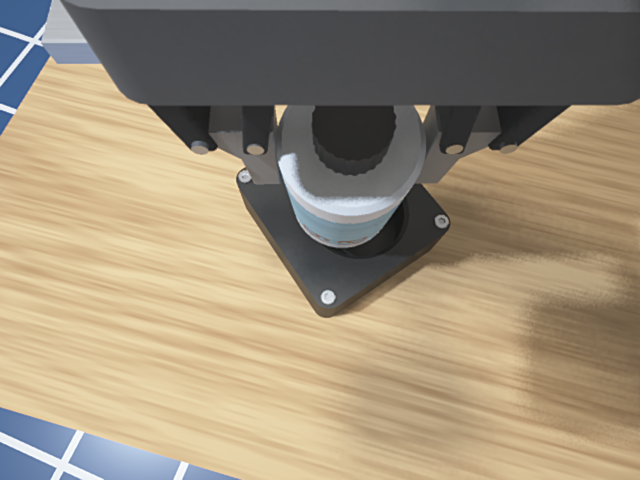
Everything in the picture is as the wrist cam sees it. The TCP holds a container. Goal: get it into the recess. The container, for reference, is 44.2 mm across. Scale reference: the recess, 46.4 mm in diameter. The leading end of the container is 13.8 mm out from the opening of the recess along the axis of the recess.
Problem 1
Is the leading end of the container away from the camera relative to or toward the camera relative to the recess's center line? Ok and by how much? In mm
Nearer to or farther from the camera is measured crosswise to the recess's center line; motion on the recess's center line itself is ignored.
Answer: Toward, 3.4 mm

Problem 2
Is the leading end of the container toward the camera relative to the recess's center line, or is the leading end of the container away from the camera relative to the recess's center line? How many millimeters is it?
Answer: Toward, 3.4 mm

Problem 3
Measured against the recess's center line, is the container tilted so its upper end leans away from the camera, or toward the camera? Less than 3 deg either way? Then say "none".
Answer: Toward

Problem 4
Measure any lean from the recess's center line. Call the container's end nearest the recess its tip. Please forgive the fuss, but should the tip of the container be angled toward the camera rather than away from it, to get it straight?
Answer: Yes

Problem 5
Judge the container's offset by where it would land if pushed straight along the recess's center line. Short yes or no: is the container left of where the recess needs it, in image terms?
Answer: Yes

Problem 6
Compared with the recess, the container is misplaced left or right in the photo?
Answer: Left

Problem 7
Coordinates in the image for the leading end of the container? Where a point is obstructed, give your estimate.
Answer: [341, 200]

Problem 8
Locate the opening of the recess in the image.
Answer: [357, 209]

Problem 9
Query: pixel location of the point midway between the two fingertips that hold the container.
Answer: [346, 168]

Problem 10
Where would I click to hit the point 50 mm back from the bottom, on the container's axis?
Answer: [347, 161]

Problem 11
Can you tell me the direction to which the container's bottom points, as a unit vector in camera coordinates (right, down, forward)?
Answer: [0.01, 0.16, 0.99]

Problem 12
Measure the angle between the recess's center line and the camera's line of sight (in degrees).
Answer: 24.7 deg

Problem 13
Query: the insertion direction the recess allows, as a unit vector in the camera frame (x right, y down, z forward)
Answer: [-0.02, 0.34, 0.94]

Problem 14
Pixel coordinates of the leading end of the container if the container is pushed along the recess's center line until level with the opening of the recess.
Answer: [339, 212]

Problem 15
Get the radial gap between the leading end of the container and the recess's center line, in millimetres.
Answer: 9.0 mm
